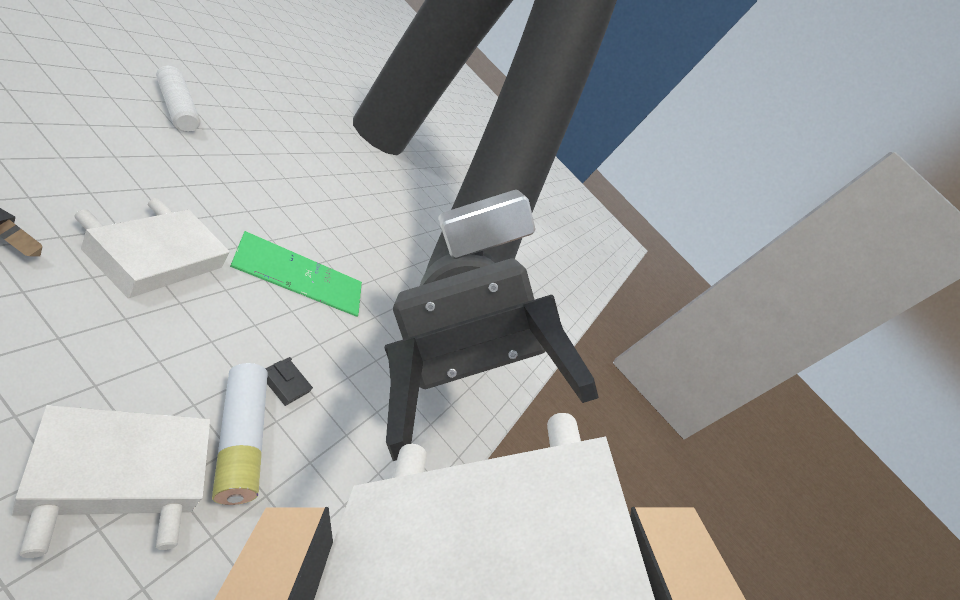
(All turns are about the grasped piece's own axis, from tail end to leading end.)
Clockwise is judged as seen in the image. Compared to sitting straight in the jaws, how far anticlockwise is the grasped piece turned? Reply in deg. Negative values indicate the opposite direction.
16
